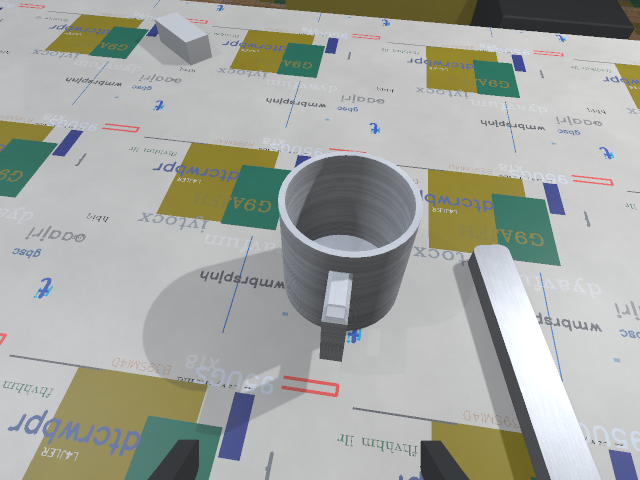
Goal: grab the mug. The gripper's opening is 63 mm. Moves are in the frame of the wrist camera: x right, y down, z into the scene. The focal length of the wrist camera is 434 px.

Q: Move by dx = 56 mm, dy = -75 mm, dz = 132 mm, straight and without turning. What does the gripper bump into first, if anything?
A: The mug
